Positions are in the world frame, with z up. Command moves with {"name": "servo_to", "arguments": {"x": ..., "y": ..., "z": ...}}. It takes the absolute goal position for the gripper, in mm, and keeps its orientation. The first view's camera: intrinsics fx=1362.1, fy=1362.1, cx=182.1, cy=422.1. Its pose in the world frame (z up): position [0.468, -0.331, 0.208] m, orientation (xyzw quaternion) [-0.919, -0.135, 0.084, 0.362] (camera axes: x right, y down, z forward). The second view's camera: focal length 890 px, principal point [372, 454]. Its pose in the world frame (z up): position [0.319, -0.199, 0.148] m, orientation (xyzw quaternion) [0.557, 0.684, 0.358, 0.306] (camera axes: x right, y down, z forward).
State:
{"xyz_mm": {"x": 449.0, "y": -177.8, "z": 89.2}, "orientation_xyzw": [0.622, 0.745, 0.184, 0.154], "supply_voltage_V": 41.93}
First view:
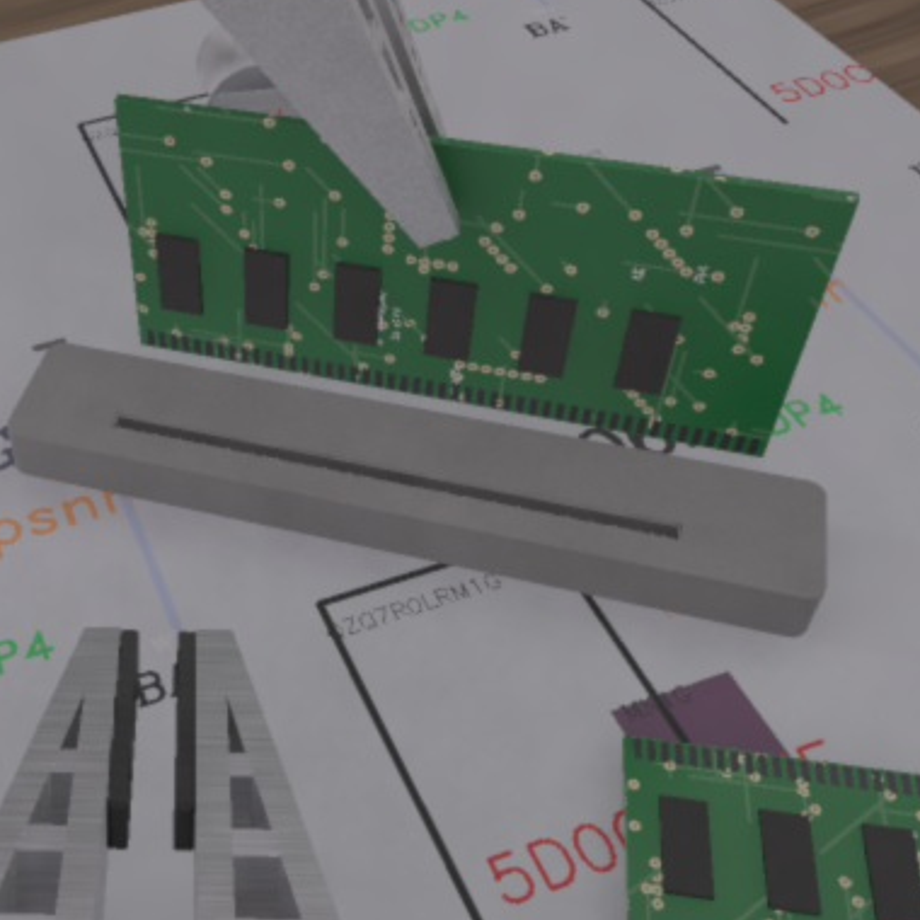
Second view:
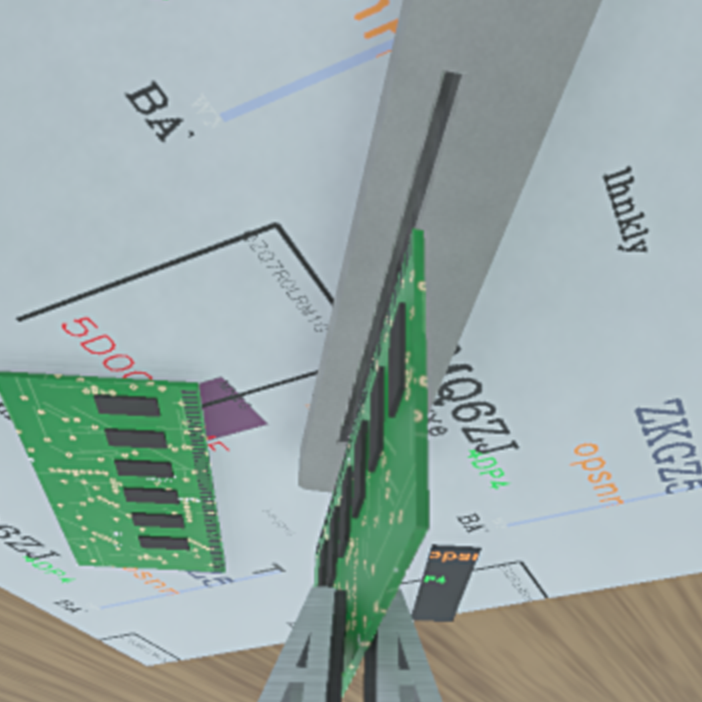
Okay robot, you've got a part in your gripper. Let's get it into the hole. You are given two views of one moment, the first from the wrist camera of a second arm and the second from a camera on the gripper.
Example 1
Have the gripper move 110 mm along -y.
{"name": "servo_to", "arguments": {"x": 449.0, "y": -287.8, "z": 89.2}}
